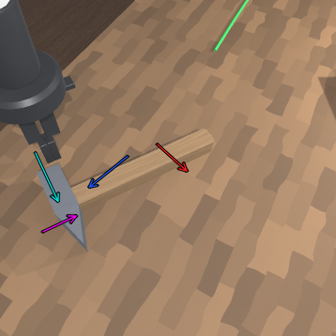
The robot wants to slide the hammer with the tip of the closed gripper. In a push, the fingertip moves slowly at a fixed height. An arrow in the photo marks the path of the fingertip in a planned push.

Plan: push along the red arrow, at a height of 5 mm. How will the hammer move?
It slides, and turns clockwise by about 20° (seen from above).
